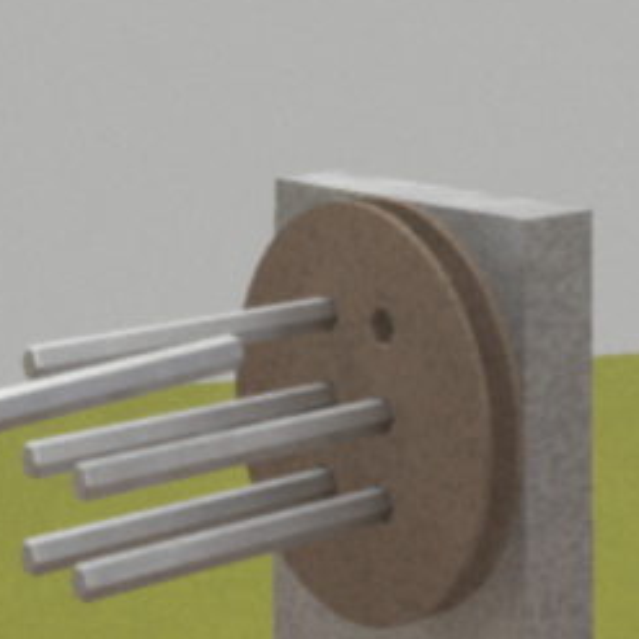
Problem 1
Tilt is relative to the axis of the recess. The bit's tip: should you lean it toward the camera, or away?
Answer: toward

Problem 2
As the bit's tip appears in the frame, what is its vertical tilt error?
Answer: Tip tilted up
